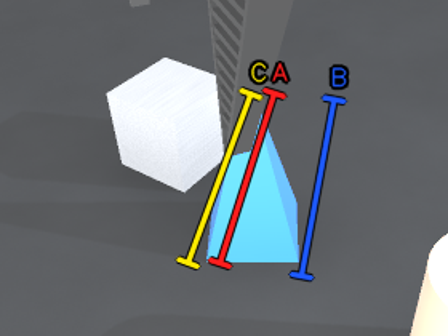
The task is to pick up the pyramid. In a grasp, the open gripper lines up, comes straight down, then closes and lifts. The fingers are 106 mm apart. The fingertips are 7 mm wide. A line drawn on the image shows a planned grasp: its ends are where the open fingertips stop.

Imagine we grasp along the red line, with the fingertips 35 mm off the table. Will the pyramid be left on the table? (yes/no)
no
